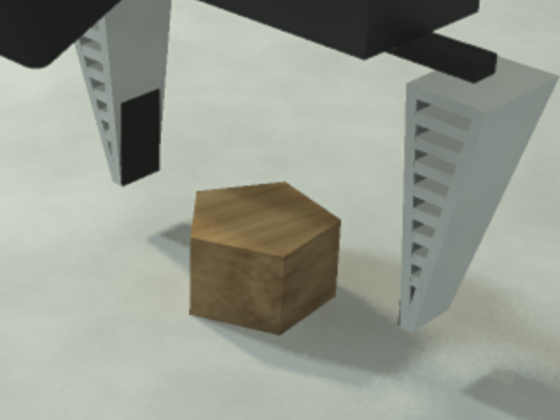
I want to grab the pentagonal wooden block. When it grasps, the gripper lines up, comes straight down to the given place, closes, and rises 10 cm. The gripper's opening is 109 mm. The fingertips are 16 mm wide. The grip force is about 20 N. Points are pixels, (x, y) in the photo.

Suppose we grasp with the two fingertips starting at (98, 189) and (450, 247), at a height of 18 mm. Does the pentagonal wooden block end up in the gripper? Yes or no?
Yes
